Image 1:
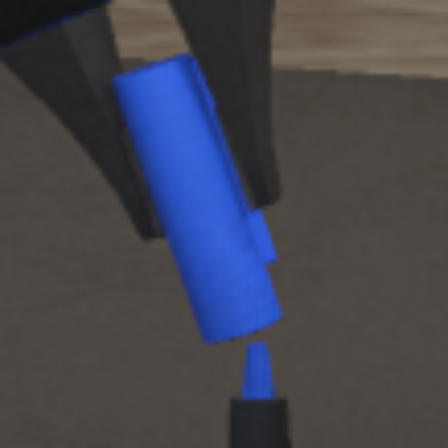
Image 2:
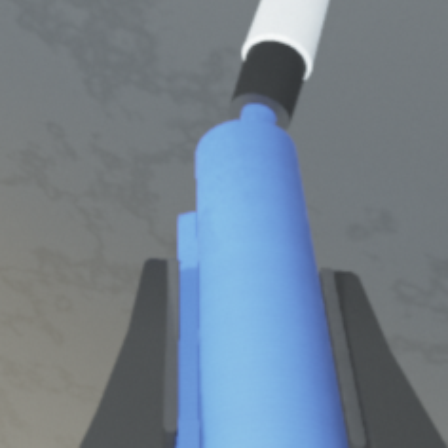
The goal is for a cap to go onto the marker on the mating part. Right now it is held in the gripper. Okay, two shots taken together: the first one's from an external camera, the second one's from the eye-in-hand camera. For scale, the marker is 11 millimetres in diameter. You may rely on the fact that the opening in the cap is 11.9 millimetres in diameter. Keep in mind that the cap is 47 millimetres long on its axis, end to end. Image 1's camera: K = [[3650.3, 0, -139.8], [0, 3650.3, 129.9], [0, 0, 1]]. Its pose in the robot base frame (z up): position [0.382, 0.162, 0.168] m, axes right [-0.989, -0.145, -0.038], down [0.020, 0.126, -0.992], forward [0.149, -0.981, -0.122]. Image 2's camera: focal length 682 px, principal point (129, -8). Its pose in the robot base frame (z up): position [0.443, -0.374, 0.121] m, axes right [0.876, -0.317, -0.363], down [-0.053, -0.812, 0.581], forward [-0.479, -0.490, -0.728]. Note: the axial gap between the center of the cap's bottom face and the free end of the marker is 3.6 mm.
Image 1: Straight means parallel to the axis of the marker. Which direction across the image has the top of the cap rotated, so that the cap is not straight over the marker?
Left
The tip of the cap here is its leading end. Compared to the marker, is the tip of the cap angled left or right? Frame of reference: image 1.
Right.
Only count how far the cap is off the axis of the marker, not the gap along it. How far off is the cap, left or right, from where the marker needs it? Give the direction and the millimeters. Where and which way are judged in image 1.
2.3 mm left
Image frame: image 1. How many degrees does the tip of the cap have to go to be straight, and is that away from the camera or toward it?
1.7°, away from the camera
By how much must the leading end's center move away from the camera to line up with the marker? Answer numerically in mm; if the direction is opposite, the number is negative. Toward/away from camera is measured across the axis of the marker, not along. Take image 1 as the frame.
4.7
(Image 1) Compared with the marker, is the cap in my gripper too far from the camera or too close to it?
It's too close to the camera.
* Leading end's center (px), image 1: (243, 329)
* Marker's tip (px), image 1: (257, 345)
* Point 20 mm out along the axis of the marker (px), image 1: (254, 228)
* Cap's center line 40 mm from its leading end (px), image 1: (164, 106)
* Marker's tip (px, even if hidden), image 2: (246, 157)
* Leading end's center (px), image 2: (246, 154)
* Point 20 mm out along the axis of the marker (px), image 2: (209, 274)
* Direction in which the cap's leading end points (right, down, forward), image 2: [0.07, -0.55, 0.83]
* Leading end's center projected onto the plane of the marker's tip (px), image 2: (251, 135)
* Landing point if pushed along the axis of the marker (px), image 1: (243, 350)
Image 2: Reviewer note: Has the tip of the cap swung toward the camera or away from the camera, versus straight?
The tip has swung 6.9° away from the camera.
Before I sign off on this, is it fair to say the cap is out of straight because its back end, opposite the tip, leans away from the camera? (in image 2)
No
